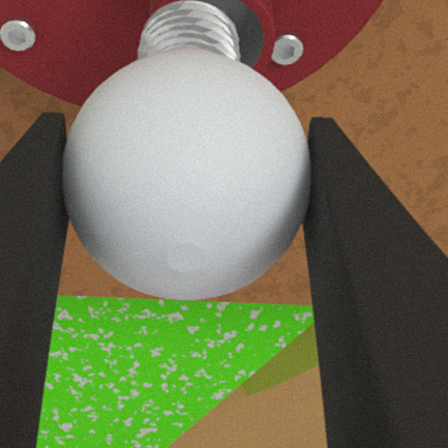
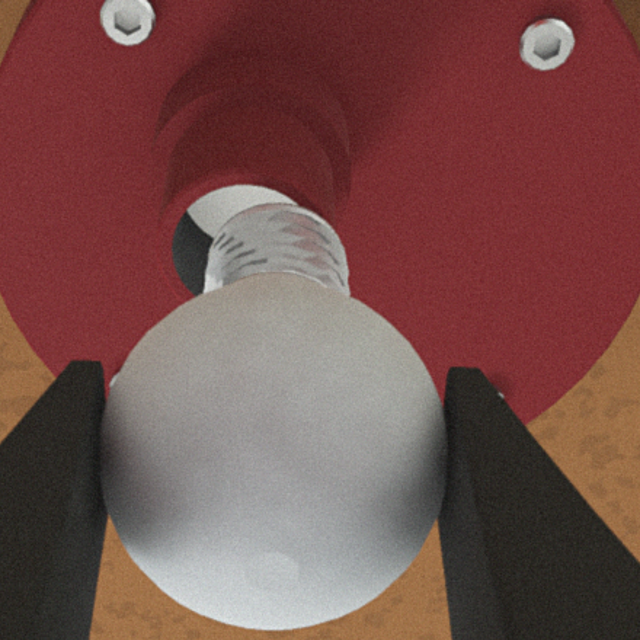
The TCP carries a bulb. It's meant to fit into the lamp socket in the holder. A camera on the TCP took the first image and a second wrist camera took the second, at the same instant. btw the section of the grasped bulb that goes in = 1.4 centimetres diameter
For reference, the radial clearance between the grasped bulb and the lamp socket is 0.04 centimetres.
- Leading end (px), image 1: (189, 42)
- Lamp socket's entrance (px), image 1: (211, 41)
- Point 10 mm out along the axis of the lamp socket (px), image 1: (212, 77)
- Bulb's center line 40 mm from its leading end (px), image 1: (186, 226)
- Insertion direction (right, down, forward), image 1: [-0.01, -0.59, 0.81]
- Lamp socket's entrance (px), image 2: (245, 252)
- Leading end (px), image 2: (277, 261)
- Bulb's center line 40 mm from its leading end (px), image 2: (272, 528)
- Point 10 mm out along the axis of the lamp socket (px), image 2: (243, 305)
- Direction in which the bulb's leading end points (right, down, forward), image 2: [-0.01, -0.61, 0.79]
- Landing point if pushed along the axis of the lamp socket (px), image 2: (277, 256)
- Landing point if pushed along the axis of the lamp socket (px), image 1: (189, 38)
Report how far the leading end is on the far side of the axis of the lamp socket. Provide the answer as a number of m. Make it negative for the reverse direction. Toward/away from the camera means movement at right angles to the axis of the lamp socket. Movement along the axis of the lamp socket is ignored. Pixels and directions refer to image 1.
-0.0004
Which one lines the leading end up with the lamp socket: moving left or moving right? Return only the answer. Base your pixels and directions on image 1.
Right
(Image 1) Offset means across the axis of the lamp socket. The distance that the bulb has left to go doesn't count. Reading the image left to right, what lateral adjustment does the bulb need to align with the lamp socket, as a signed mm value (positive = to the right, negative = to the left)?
+3.1 mm
